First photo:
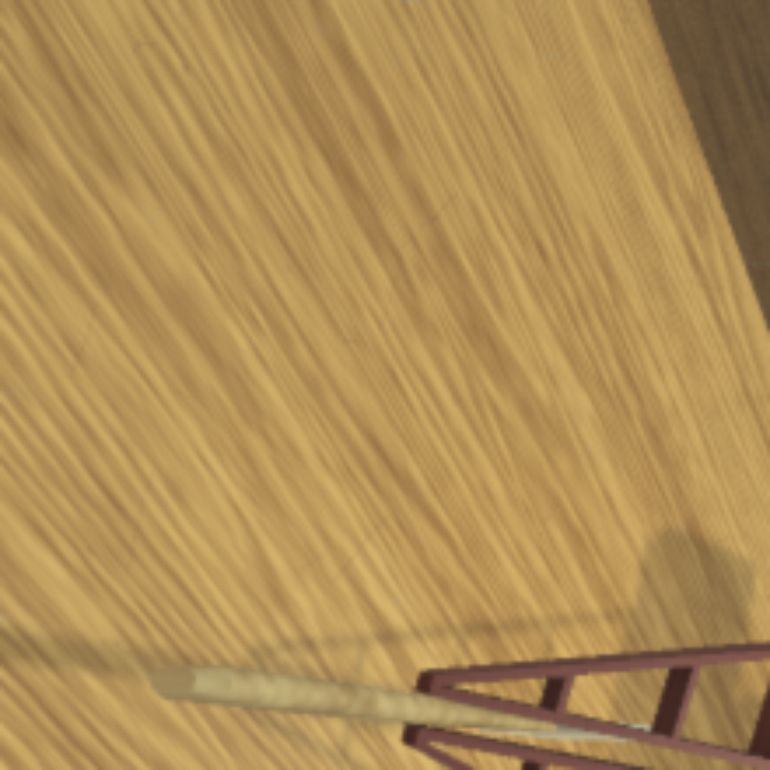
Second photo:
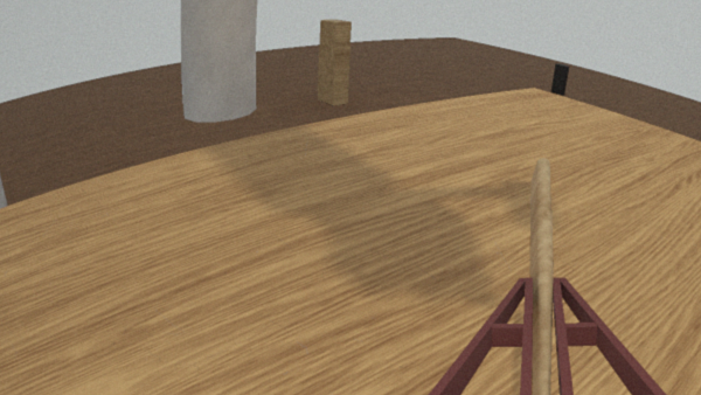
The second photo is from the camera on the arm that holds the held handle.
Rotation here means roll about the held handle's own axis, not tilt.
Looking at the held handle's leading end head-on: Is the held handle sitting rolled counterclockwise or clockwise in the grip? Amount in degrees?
counterclockwise, 15°
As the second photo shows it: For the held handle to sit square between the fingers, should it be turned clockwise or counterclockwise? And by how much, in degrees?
counterclockwise, 15°
